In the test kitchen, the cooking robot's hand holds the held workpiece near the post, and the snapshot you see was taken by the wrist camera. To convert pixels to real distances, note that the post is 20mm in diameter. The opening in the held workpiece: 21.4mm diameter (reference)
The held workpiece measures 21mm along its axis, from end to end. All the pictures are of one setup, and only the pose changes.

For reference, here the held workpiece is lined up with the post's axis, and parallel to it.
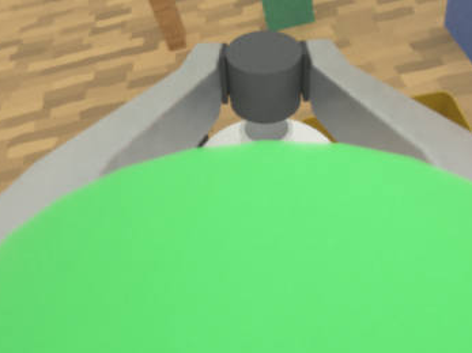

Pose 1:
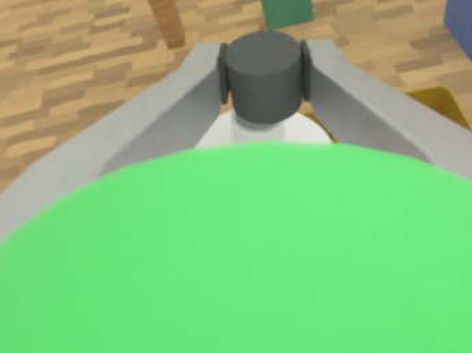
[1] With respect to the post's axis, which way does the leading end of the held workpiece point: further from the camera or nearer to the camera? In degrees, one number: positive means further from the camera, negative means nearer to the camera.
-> 1
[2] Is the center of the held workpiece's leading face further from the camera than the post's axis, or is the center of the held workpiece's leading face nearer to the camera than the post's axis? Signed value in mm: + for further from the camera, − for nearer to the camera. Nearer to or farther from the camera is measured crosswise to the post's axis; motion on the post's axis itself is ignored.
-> 0
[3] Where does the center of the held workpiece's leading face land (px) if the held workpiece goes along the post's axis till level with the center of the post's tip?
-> (267, 114)

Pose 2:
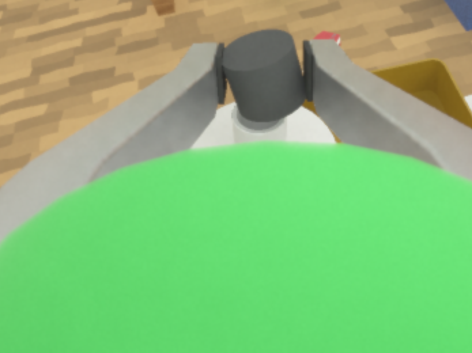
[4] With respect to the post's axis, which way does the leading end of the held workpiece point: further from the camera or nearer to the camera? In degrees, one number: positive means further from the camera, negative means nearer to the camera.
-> -9
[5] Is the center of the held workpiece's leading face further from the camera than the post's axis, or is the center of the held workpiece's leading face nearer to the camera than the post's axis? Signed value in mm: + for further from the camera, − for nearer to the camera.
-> 0
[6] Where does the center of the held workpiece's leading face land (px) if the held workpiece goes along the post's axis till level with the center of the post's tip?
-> (272, 112)

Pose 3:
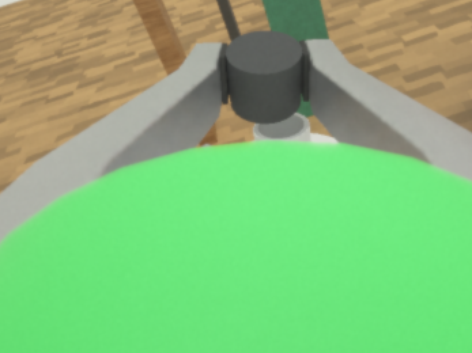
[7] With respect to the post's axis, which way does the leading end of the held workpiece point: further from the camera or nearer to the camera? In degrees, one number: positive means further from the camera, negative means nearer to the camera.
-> 12
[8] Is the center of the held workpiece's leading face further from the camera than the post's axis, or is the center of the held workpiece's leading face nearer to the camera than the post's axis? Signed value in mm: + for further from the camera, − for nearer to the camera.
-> 5
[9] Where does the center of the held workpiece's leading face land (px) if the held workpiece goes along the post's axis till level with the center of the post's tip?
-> (268, 120)

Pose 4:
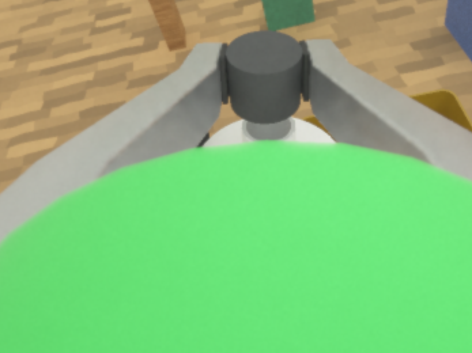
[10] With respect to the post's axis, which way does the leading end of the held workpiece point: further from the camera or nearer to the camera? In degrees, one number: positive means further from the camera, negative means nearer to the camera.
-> 0
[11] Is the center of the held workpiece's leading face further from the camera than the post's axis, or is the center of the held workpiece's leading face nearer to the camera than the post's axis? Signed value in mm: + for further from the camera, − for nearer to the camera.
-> 2
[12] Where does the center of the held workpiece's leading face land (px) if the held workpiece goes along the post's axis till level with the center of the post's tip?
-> (266, 121)
